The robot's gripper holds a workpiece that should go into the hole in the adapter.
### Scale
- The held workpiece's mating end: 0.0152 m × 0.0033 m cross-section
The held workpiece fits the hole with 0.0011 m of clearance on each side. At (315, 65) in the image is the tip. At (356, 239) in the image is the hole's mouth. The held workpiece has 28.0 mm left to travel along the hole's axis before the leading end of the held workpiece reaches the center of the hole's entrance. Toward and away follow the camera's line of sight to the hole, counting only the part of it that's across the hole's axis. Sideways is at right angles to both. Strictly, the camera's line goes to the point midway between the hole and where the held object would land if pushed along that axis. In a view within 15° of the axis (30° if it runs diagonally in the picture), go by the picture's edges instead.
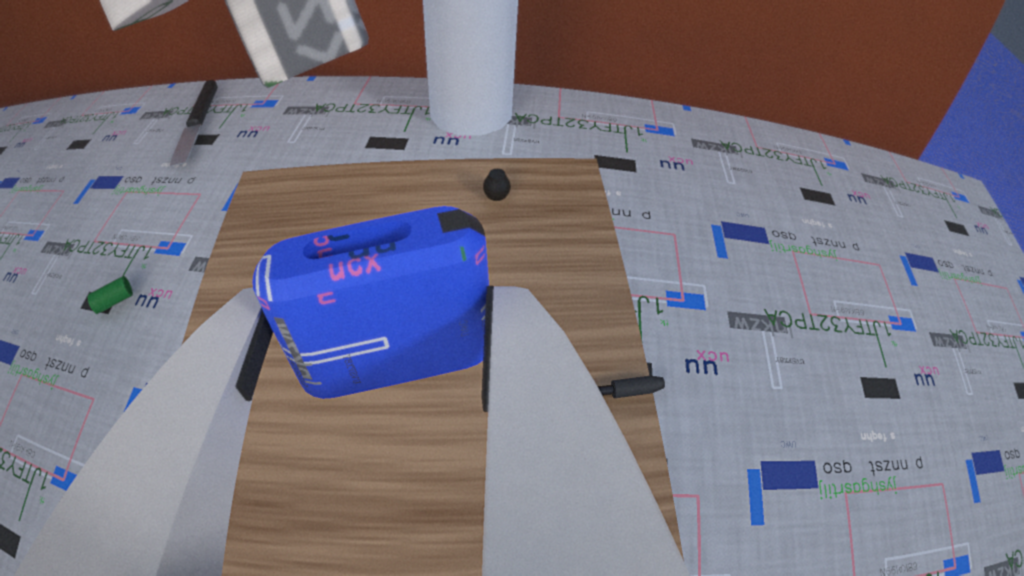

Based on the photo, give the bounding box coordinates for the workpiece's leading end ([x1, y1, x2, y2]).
[264, 42, 368, 89]

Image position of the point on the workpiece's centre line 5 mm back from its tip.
(300, 30)

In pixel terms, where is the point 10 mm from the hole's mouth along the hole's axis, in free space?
(342, 184)

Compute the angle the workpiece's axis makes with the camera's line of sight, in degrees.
85 deg

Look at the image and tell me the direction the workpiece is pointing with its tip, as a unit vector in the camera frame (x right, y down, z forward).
[0.27, 0.76, 0.59]

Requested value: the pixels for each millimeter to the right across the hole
6.5

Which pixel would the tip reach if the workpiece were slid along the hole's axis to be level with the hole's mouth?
(356, 239)

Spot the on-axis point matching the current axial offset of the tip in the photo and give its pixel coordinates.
(315, 65)

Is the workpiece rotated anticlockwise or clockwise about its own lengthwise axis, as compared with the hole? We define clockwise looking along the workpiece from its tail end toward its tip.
clockwise

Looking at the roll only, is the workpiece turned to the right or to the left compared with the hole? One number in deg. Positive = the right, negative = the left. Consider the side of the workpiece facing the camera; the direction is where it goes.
-10

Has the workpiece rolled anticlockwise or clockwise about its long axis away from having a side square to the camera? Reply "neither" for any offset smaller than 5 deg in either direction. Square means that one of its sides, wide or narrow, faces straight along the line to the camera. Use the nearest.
clockwise

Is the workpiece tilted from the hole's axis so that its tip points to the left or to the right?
right

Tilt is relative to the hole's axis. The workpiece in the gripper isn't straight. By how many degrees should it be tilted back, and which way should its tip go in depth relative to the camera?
10°, tip away from the camera

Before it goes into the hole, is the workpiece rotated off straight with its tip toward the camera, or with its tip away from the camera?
It's rotated with its tip toward the camera.

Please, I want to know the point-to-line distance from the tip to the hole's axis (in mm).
0 mm

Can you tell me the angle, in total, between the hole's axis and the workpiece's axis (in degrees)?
15 deg
